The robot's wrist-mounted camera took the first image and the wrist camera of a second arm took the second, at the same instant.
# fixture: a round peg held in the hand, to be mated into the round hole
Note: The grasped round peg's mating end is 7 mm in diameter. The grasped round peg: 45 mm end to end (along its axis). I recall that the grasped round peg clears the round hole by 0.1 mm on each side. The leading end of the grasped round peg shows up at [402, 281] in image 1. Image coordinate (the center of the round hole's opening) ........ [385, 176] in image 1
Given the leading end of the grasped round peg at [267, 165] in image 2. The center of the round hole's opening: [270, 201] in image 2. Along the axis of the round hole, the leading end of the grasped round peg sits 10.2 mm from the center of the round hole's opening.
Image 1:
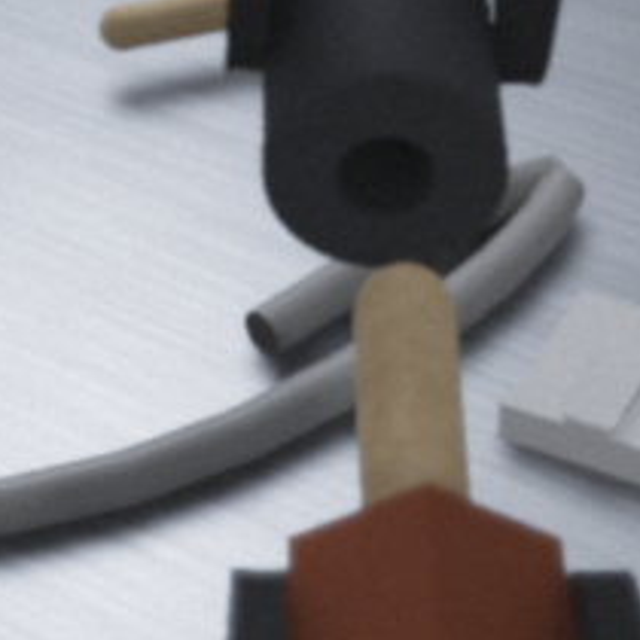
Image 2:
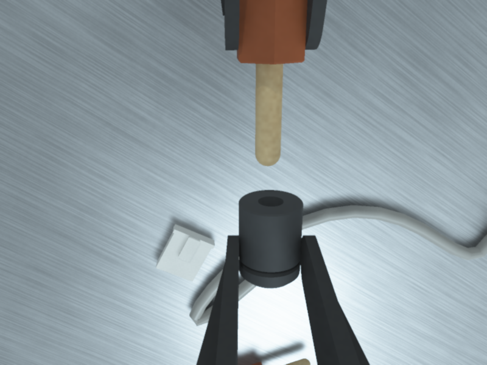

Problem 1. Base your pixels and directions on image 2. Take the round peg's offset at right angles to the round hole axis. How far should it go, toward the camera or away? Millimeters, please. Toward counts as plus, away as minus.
+1 mm
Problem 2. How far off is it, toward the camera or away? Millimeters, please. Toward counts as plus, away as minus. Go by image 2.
-1 mm
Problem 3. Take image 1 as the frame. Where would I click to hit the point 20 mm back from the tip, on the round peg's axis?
[414, 490]
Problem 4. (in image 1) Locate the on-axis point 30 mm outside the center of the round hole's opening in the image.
[400, 472]
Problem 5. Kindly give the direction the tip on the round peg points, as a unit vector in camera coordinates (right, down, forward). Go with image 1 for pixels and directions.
[0.01, -0.64, 0.77]
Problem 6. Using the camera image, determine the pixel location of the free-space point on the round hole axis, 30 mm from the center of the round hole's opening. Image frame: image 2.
[273, 93]
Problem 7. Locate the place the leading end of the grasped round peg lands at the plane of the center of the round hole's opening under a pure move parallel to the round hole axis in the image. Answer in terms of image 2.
[267, 199]
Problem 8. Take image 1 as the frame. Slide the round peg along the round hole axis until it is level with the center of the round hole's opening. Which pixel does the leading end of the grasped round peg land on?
[397, 191]
